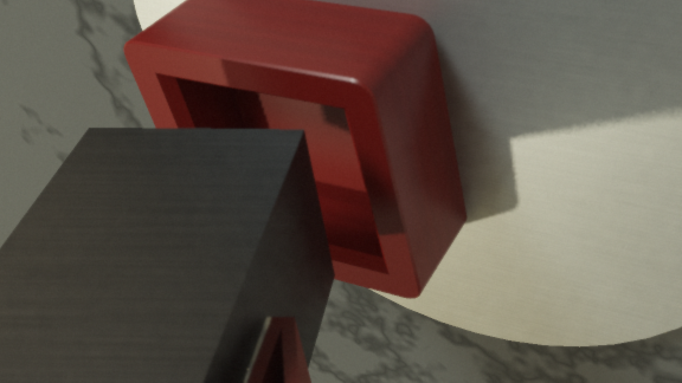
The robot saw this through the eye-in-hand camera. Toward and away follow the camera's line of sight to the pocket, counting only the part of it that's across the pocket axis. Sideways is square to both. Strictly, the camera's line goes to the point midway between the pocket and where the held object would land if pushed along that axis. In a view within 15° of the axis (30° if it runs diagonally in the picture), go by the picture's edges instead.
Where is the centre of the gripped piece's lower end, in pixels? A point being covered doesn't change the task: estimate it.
[221, 205]
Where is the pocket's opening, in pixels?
[275, 176]
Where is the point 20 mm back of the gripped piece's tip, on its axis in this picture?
[176, 299]
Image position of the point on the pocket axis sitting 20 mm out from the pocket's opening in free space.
[203, 254]
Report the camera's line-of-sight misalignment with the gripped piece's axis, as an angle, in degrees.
48
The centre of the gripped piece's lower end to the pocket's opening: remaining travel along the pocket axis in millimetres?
13.5 mm
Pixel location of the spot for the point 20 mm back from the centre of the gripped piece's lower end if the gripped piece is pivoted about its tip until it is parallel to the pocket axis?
[134, 294]
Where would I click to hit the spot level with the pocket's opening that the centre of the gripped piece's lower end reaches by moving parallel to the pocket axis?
[269, 154]
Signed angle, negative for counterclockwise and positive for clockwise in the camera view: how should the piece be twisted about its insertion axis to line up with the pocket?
-4°
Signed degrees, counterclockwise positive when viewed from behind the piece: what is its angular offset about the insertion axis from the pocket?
-4
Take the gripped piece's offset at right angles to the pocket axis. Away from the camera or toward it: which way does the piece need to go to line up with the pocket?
away
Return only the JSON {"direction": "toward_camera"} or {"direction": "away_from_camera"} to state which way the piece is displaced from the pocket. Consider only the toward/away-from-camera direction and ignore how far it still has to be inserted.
{"direction": "toward_camera"}
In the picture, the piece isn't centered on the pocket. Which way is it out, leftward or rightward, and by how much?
Leftward, 3.5 mm
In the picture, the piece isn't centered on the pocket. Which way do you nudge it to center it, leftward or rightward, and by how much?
Rightward, 3.5 mm
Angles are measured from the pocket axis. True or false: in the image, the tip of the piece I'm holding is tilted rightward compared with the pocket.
False
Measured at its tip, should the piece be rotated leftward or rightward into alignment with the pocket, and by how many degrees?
Rightward, 15°
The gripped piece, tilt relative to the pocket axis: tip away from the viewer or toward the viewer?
Away
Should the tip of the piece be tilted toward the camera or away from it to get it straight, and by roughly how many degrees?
Toward the camera, 14°
